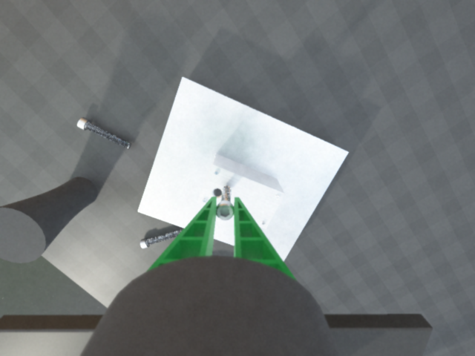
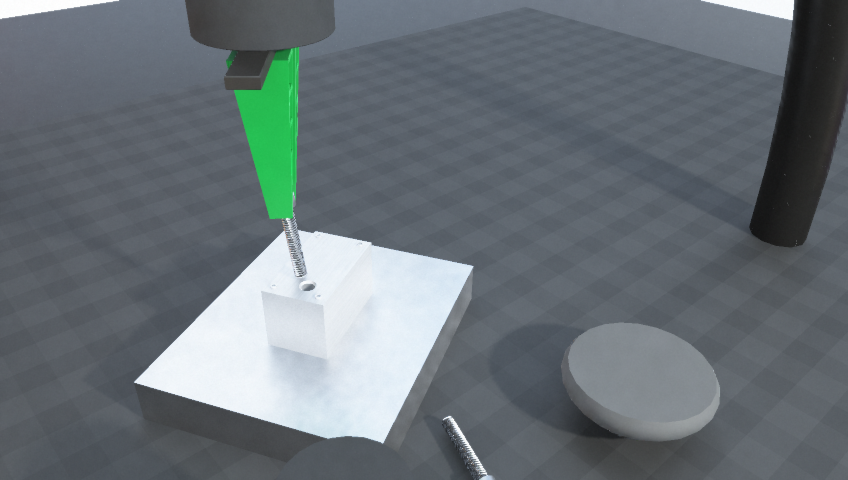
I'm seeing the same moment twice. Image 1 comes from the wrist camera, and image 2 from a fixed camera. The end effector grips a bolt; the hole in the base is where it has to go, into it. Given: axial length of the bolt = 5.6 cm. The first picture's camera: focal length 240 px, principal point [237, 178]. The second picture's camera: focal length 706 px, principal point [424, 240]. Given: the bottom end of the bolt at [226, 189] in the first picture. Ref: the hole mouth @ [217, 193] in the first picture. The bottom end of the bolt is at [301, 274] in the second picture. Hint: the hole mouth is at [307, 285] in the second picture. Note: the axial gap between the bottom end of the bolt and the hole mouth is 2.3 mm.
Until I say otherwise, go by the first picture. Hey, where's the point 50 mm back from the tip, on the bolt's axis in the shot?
[225, 209]

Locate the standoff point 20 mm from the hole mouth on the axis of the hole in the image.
[216, 202]

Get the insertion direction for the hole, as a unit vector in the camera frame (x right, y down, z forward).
[-0.02, -0.33, 0.94]

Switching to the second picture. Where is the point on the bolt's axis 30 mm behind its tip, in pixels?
[291, 232]

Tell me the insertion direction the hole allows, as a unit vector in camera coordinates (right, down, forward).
[-0.02, 0.84, 0.54]

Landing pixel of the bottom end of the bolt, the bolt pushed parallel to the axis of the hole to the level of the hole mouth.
[301, 277]

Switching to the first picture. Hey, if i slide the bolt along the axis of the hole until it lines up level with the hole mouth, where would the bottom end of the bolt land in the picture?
[226, 188]

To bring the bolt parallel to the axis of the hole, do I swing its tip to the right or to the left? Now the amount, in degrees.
Left, 1°

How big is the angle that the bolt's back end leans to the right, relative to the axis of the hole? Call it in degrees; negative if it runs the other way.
-1

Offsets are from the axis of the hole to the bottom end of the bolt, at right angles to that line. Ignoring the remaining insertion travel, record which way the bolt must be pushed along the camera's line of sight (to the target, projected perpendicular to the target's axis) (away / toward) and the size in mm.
Away, 5 mm

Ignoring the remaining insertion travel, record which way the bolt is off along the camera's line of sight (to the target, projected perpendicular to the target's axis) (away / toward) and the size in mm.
Toward, 5 mm

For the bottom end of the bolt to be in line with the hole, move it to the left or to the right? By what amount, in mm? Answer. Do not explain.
Left, 8 mm

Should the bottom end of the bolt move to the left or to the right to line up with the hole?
Left

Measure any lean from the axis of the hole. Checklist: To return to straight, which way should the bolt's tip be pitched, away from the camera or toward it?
The tip should be pitched 6° toward the camera.

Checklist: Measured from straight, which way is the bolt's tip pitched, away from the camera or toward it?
The tip is pitched 6° away from the camera.

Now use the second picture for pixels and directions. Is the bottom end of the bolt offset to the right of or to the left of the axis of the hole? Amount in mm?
Left, 3 mm

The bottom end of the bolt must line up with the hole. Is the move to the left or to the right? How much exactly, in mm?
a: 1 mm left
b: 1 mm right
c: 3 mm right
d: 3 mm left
c

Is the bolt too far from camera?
Yes
